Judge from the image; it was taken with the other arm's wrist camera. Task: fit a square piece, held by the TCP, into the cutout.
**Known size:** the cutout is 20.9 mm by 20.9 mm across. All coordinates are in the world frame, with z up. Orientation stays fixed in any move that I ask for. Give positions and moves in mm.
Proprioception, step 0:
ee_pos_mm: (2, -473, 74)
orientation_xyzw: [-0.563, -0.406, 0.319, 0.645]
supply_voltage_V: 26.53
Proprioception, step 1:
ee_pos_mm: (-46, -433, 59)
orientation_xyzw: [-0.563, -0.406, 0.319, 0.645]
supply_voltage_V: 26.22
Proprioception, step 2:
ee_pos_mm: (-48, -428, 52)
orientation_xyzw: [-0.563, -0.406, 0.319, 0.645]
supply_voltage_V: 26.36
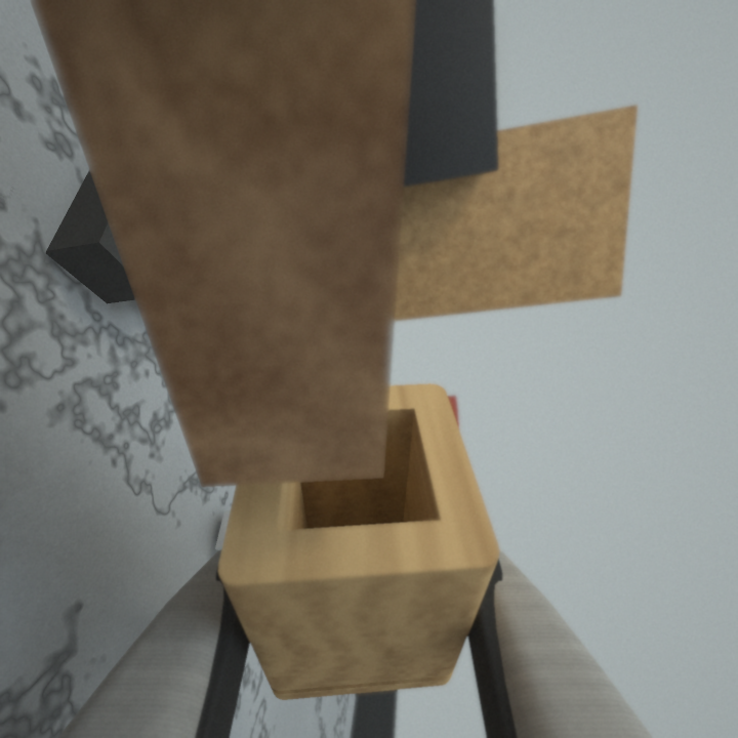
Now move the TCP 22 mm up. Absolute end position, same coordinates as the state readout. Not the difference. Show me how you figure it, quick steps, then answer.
Now at (-48, -428, 52)
Move by (0, 0, 22)
x: -48 + 0 = -48
y: -428 + 0 = -428
z: 52 + 22 = 74
Final answer: (-48, -428, 74)
